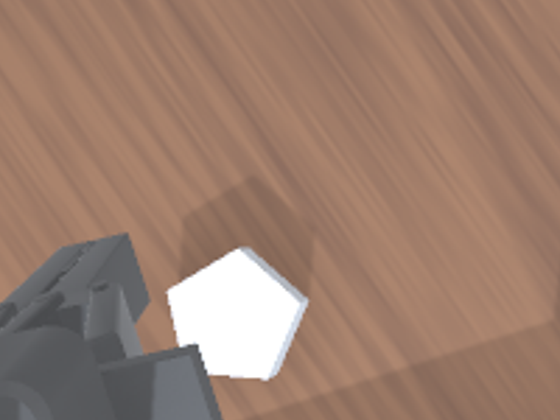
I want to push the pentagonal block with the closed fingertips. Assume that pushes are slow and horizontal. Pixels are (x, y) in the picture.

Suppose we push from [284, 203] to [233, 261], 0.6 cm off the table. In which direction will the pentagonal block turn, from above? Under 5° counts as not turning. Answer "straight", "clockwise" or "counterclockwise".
counterclockwise
